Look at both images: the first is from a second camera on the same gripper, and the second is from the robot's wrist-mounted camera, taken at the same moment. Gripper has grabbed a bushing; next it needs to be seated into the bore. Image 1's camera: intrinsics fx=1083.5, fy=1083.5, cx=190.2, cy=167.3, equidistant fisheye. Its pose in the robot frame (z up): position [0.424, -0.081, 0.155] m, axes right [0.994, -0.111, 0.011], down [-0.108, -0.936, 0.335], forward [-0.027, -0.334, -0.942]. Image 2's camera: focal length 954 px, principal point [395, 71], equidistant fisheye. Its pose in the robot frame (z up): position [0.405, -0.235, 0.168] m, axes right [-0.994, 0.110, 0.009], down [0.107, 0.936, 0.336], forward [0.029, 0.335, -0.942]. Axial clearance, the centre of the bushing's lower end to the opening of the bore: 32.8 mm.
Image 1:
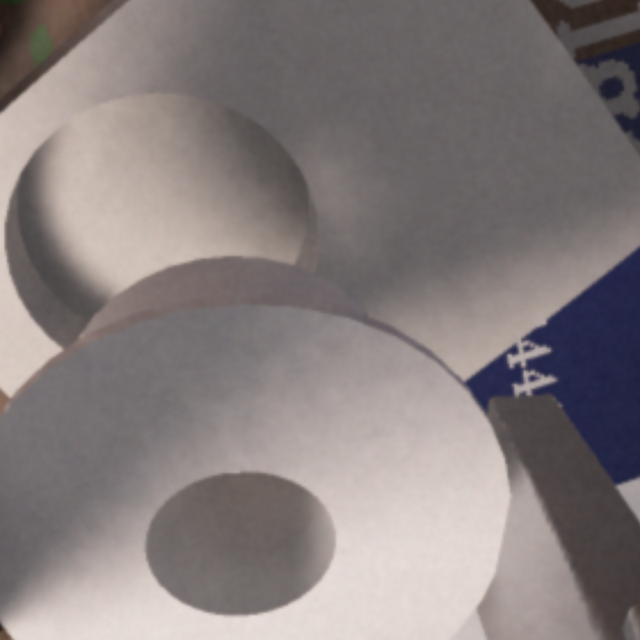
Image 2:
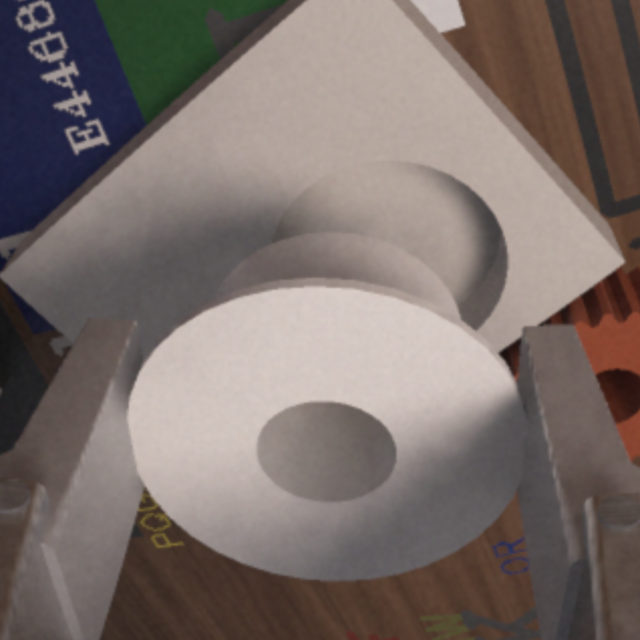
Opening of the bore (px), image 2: [388, 268]

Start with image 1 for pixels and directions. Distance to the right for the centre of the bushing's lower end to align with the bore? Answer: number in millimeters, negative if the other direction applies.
-8

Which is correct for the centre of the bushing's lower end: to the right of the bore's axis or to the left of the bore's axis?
Right
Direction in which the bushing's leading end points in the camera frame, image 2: [-0.01, -0.34, 0.94]

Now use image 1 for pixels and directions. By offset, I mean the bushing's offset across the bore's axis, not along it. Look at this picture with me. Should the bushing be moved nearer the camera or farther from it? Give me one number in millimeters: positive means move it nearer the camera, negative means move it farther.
+7 mm

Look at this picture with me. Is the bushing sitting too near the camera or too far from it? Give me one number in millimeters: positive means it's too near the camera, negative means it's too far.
-7 mm
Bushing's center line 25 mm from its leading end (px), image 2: [326, 451]
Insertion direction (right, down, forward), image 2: [-0.01, -0.34, 0.94]
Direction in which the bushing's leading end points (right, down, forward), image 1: [-0.01, -0.33, 0.94]
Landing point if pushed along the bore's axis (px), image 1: [220, 287]
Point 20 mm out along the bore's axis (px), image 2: [389, 330]
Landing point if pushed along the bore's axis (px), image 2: [343, 238]
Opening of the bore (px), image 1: [161, 245]
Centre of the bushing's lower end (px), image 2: [334, 343]
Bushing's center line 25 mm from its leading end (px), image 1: [240, 545]
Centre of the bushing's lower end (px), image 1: [230, 409]

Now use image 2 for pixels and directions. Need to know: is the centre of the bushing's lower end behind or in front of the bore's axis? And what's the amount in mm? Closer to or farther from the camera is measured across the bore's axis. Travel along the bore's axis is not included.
In front, 6 mm

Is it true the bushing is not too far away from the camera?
Yes
